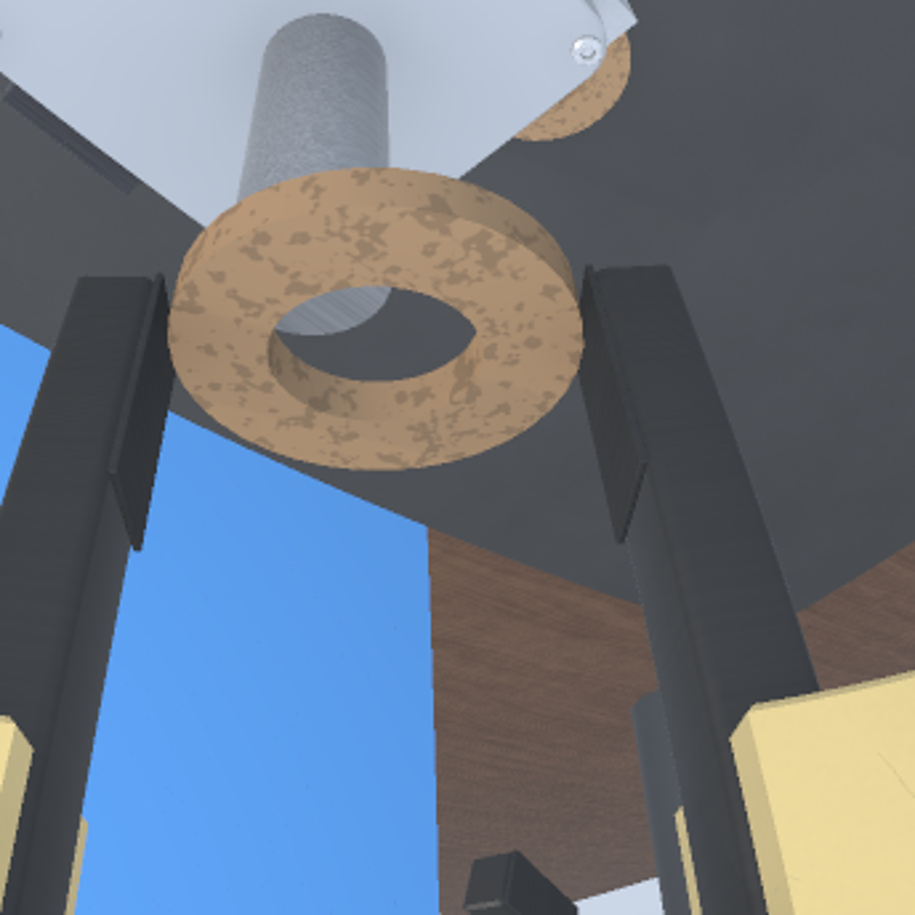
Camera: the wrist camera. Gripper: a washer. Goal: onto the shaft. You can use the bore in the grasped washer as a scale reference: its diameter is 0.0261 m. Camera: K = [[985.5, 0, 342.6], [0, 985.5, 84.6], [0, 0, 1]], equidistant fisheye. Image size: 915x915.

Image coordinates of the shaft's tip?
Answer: (308,277)
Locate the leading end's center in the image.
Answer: (375,318)
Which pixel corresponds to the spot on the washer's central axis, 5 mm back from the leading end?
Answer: (375,349)
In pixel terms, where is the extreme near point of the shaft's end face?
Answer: (309,211)
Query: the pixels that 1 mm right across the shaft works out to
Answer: 7.6
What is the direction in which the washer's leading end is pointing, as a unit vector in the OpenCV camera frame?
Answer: [0.04, -0.58, 0.82]
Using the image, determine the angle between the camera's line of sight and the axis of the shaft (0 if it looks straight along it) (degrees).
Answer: 43
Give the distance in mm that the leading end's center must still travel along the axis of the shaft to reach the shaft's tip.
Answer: 8.9 mm
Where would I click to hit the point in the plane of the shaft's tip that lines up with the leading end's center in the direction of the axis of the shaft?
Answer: (375,271)
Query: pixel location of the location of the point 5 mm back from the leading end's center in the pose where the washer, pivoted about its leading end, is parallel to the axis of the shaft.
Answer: (376,347)
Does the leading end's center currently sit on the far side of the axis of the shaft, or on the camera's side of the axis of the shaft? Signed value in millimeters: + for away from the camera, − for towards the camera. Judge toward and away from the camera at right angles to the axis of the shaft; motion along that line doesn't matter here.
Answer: -1.5
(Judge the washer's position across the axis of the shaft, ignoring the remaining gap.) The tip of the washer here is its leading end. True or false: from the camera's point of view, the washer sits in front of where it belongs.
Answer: True
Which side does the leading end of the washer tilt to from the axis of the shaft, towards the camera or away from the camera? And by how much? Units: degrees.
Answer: 4 degrees towards
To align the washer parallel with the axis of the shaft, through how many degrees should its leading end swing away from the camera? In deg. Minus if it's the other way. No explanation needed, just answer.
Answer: 4
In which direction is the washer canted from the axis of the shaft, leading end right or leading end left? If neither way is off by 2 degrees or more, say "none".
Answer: none
